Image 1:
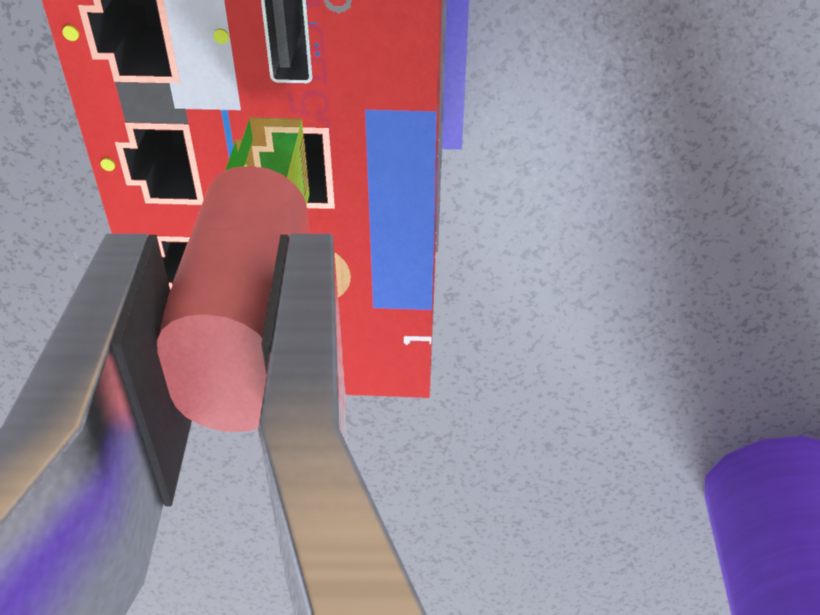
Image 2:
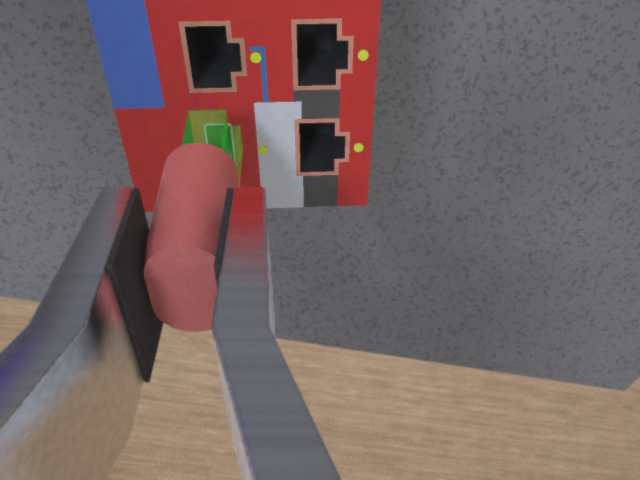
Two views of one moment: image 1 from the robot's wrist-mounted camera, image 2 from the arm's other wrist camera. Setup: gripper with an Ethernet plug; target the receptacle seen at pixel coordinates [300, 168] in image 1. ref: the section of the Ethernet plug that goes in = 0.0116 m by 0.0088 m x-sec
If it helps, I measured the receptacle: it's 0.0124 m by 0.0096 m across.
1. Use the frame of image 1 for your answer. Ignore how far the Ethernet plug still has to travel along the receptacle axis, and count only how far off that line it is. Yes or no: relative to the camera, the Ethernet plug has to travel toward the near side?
No

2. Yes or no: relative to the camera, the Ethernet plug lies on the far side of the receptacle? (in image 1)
No

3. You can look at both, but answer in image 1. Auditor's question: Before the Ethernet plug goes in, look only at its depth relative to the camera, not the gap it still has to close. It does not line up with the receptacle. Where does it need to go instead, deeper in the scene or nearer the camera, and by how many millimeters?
Deeper in the scene, 9.3 mm

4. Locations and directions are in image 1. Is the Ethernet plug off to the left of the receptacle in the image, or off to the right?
It's off to the left.

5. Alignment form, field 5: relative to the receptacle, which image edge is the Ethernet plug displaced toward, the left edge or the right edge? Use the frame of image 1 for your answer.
Left edge

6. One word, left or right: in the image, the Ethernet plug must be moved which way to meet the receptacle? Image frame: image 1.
right
